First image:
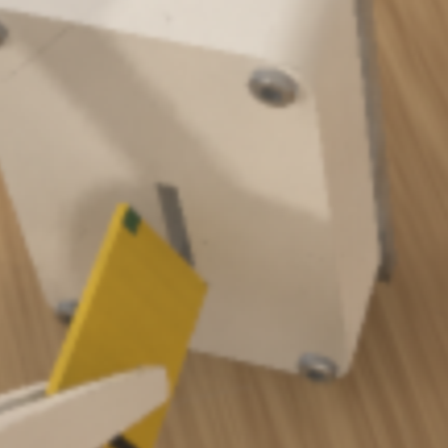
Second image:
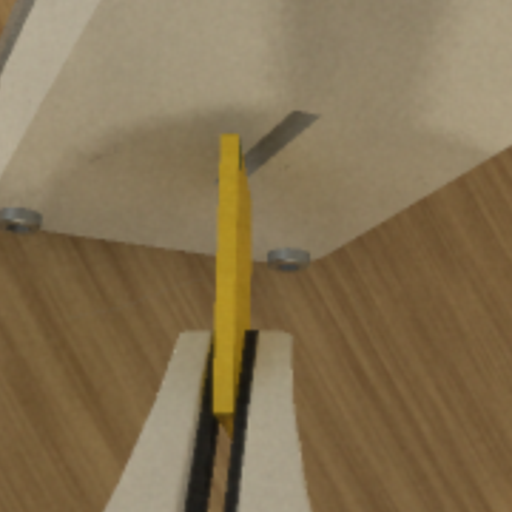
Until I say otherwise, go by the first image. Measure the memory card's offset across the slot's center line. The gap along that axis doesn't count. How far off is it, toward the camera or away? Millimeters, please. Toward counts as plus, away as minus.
-4.0 mm
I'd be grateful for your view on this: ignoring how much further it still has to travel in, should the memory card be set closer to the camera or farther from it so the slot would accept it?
closer
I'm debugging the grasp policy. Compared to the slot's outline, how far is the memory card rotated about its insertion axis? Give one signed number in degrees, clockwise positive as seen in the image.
-27°
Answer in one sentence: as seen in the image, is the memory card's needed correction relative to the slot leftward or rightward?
Its needed correction is rightward.
